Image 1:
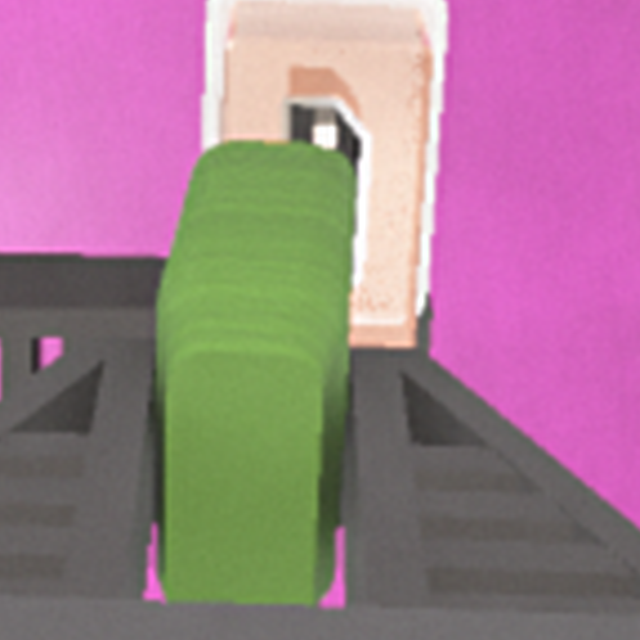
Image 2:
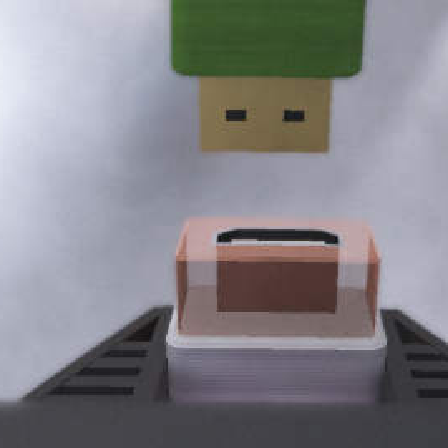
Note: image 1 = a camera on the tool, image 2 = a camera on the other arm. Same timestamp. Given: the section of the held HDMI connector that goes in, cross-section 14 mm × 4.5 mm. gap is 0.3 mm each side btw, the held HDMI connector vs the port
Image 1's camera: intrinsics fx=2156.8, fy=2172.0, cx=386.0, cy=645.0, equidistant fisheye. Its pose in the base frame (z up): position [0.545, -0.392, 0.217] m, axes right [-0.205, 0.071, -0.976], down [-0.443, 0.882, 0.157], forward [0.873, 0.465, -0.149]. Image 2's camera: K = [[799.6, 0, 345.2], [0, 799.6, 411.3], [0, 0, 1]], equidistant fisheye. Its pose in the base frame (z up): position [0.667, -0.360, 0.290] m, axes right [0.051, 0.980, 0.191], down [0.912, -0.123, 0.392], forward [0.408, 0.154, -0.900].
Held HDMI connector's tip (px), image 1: (277, 244)
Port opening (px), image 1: (321, 206)
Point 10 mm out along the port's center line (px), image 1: (323, 260)
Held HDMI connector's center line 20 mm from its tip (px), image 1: (258, 376)
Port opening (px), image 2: (278, 236)
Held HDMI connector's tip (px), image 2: (264, 147)
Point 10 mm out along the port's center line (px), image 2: (280, 156)
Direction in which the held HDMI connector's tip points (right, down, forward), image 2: [-0.06, 0.81, 0.58]
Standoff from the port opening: 11.8 mm
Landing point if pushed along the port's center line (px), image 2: (263, 245)
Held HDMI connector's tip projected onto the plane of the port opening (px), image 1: (278, 181)
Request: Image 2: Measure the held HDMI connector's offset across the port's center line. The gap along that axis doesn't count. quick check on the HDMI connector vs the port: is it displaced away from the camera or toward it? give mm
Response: toward the camera, 3.0 mm
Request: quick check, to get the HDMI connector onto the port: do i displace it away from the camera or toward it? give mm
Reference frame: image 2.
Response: away from the camera, 3.0 mm
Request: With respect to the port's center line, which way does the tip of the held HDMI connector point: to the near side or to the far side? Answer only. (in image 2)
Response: Far side
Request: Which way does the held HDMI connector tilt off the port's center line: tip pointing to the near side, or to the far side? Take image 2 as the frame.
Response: Far side
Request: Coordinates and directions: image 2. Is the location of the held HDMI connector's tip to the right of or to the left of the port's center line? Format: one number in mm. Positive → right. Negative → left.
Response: -1.8
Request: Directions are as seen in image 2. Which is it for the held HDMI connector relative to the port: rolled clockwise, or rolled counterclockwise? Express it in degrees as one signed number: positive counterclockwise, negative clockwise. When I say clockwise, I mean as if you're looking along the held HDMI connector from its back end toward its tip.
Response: 0.0
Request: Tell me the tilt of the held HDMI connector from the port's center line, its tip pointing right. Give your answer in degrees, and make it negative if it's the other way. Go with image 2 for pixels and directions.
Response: +0.1
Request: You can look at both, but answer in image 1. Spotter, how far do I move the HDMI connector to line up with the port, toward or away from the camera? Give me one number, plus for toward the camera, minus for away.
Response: -1.9 mm
